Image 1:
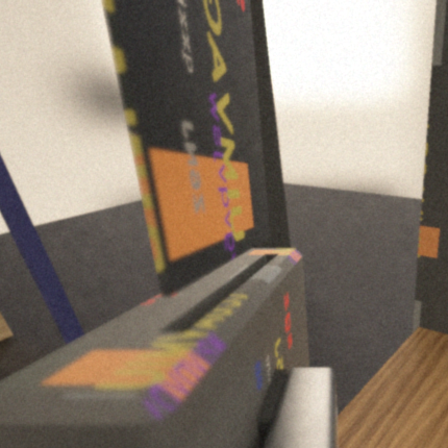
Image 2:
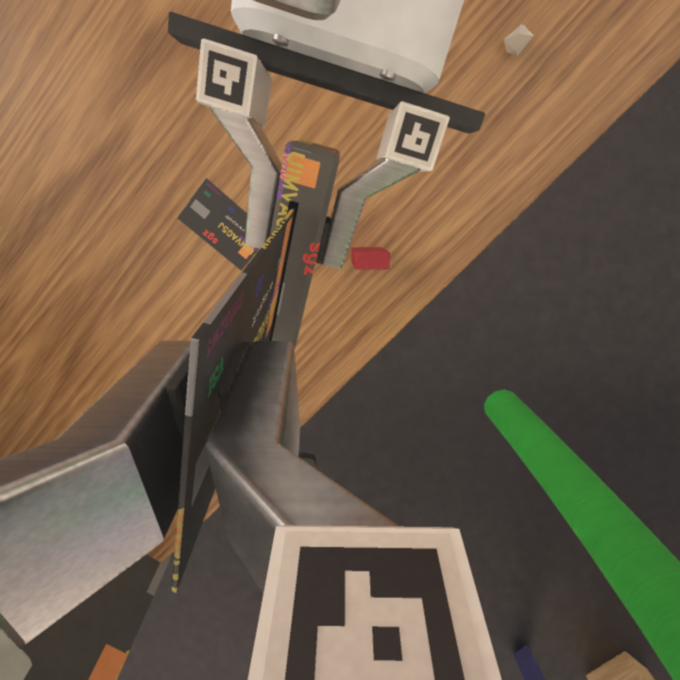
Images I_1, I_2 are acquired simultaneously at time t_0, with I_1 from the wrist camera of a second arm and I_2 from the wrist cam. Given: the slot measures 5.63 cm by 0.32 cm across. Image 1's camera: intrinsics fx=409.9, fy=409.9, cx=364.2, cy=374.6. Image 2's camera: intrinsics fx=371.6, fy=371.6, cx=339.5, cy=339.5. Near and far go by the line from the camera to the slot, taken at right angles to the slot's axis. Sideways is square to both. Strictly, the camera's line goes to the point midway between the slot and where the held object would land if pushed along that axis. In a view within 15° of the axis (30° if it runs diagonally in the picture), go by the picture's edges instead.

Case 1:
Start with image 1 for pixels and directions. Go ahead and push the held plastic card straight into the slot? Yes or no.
Yes. It's lined up and straight, so slide it straight in.
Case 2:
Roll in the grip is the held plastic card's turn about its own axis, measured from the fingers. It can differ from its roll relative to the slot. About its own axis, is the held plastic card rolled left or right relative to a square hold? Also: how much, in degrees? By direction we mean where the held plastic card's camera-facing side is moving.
left, 15 degrees
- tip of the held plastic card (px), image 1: (234, 257)
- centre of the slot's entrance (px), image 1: (240, 279)
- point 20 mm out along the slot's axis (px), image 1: (223, 149)
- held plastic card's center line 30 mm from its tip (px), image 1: (208, 39)
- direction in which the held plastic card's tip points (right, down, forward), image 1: [-0.01, 0.90, 0.43]
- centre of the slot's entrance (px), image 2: (278, 282)
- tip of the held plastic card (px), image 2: (278, 286)
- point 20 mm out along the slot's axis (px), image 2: (268, 304)
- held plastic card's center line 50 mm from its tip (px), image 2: (242, 363)
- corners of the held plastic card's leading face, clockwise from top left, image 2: (291, 212), (294, 212), (267, 348), (265, 347)
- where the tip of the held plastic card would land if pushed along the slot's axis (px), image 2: (280, 282)
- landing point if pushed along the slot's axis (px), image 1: (237, 278)
